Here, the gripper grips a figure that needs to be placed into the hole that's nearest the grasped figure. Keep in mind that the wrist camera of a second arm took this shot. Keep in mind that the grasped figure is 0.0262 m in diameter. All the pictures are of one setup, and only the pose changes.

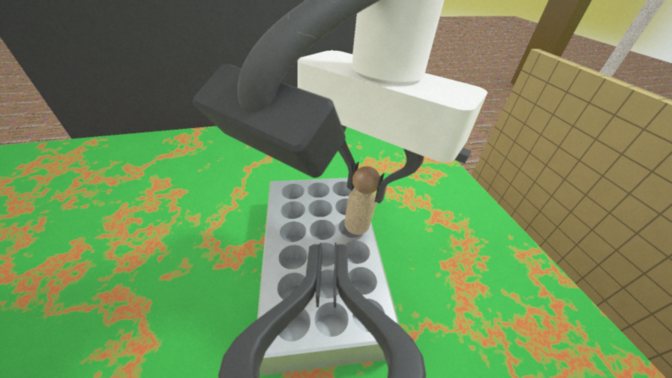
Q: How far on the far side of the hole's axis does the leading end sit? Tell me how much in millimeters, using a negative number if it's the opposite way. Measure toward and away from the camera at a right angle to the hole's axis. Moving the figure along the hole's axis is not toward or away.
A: -2.0

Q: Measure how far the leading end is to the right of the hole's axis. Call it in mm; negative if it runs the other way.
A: 5.5

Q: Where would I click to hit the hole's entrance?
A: (351, 227)

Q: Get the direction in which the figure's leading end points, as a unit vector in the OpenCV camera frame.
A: [-0.06, 0.63, 0.78]

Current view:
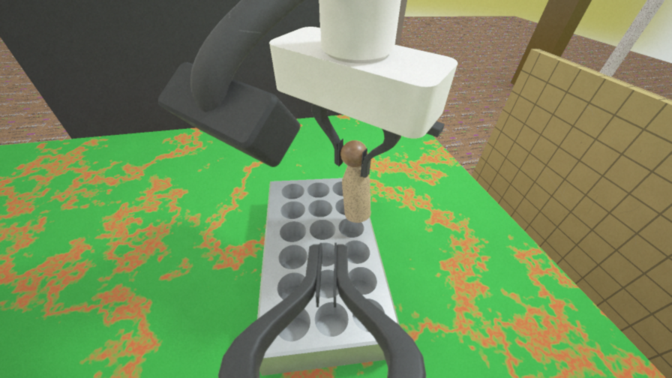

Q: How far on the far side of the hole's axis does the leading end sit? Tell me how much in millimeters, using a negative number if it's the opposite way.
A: 1.7

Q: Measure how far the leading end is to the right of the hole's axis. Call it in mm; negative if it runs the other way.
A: 4.9

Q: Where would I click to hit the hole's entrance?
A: (351, 227)

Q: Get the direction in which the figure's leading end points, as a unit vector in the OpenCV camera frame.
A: [0.08, 0.81, 0.58]

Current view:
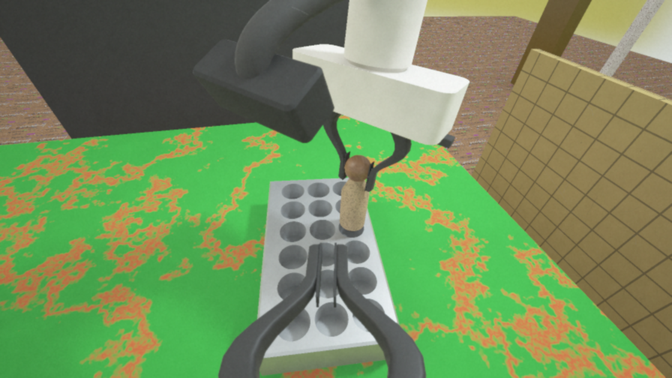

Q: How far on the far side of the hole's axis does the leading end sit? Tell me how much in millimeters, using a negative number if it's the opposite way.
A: 0.0

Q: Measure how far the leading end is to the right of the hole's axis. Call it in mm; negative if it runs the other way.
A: 0.0

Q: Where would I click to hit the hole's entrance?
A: (351, 227)

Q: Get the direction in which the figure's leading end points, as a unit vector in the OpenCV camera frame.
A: [-0.04, 0.74, 0.67]

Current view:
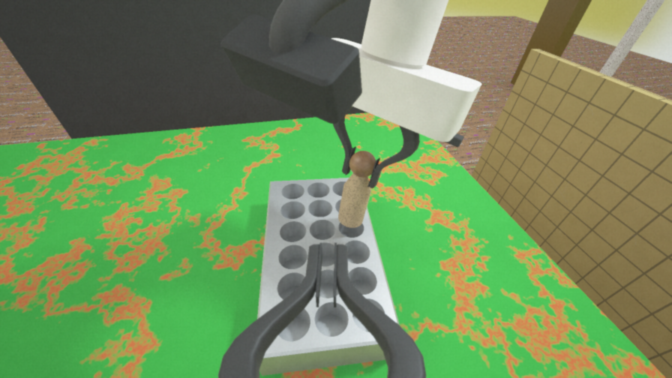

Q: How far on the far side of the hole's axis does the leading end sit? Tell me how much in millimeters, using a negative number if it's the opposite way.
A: 1.4

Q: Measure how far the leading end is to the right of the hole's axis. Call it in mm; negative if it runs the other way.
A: -1.9

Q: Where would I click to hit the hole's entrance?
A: (351, 227)

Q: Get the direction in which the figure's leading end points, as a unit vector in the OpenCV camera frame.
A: [-0.13, 0.75, 0.65]

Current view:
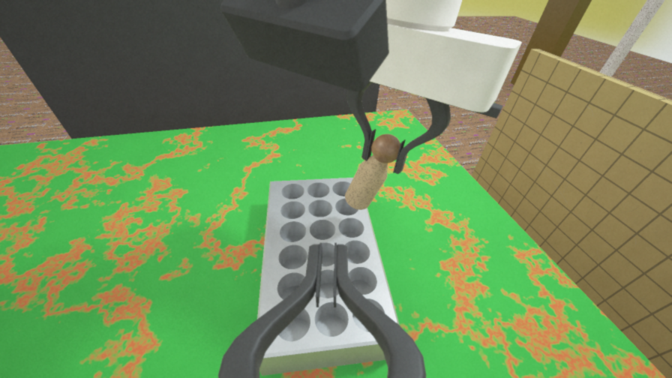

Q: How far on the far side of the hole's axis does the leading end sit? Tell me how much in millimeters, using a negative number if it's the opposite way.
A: 5.9

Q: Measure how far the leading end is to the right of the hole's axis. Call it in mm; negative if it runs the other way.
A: 2.8

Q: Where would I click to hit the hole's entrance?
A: (351, 227)

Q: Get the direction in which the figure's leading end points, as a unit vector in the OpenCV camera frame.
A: [-0.28, 0.61, 0.74]

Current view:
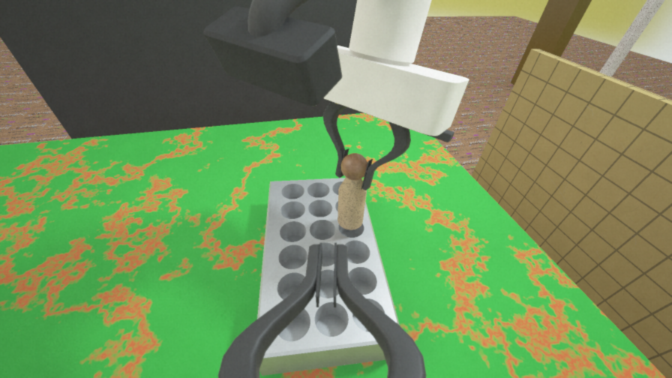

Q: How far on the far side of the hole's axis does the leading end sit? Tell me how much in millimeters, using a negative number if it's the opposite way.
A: -0.7

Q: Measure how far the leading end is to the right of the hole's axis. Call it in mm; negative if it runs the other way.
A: -2.0

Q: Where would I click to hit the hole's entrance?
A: (351, 227)

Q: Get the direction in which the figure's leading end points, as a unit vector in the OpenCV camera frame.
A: [-0.03, 0.74, 0.67]

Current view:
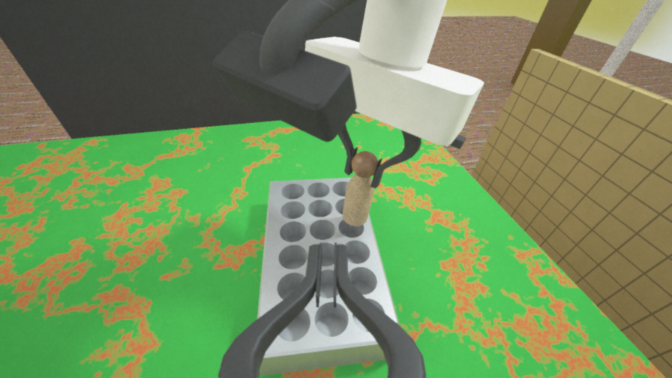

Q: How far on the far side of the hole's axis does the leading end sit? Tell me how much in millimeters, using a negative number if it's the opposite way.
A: 4.5

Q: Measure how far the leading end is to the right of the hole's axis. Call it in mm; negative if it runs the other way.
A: 2.3

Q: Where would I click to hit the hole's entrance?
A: (351, 227)

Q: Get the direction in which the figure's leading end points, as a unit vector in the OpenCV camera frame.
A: [-0.09, 0.72, 0.69]

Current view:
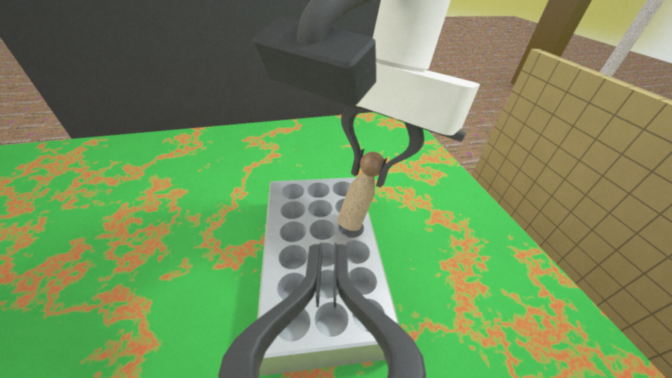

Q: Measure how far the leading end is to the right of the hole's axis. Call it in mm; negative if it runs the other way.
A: -2.9

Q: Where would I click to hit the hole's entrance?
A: (351, 227)

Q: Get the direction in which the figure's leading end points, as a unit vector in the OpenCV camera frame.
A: [-0.30, 0.84, 0.45]
